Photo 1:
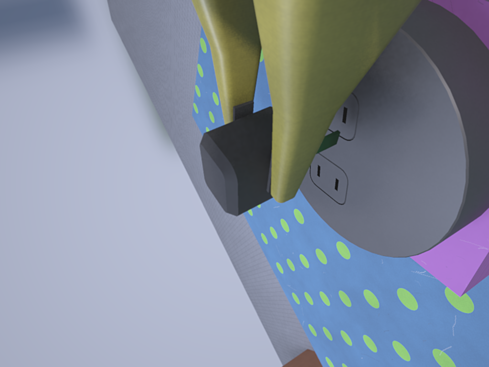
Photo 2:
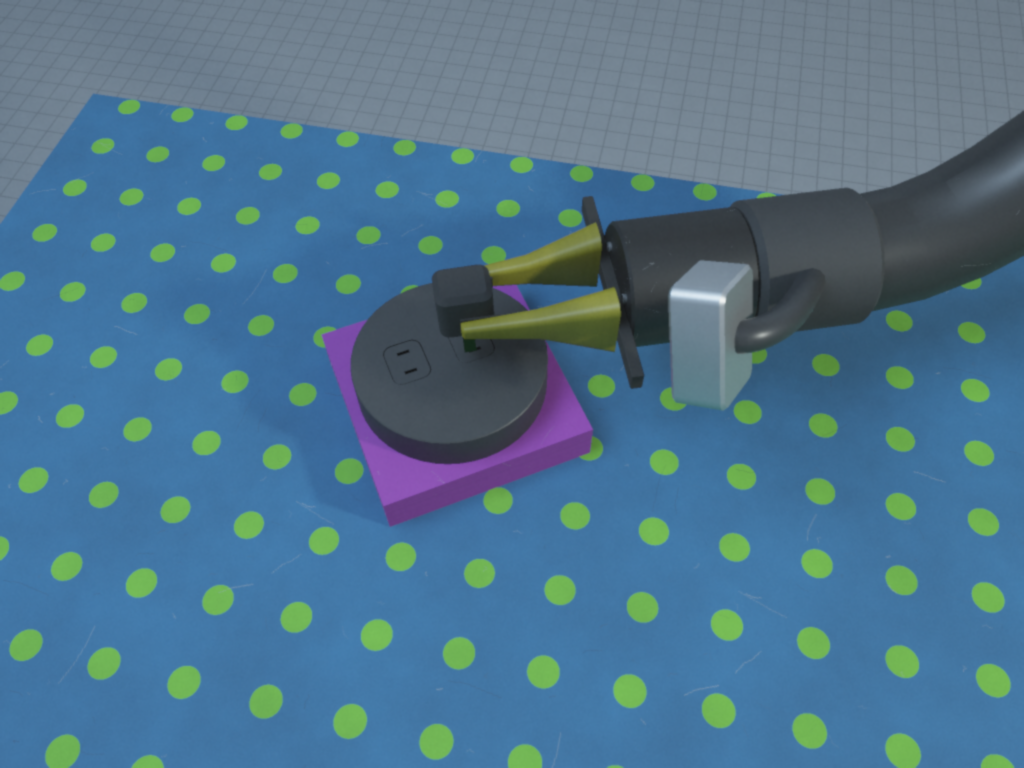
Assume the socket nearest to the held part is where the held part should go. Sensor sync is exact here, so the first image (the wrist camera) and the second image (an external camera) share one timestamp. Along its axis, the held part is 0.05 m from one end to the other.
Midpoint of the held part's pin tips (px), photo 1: (327, 127)
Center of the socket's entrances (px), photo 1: (333, 109)
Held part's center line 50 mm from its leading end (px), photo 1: (214, 179)
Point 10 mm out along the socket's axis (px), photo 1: (314, 117)
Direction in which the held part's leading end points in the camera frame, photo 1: [0.85, -0.41, 0.32]
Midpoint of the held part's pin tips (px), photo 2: (468, 341)
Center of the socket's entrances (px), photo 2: (470, 340)
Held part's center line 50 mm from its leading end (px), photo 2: (461, 282)
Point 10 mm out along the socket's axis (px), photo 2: (469, 329)
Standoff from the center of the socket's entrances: 8.1 mm
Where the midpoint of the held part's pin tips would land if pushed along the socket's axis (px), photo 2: (469, 349)
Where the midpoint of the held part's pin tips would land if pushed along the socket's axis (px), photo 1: (342, 120)
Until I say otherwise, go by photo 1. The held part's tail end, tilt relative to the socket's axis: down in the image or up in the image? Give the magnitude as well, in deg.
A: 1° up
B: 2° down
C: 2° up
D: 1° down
B
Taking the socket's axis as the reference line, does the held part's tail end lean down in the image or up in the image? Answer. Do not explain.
Down
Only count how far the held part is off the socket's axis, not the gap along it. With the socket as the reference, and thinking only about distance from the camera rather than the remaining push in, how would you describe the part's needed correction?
Further from the camera
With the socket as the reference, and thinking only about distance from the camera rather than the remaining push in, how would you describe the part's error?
Closer to the camera than the target
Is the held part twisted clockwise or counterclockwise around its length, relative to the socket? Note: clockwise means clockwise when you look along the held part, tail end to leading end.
Clockwise
